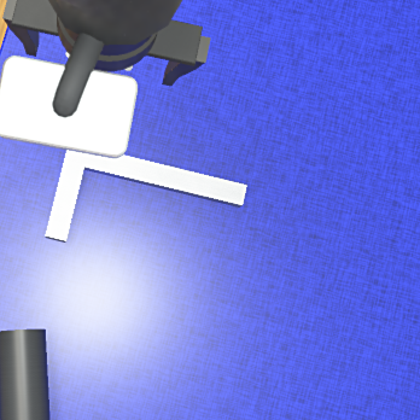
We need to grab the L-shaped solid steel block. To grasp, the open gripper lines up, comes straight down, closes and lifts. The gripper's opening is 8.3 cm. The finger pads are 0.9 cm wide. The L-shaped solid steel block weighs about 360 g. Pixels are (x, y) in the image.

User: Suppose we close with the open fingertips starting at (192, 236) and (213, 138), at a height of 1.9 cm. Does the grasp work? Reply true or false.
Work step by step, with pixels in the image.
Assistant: Way in: clear.
Between the pads: nothing. They close 0.6 cm short of it.
Answer: false
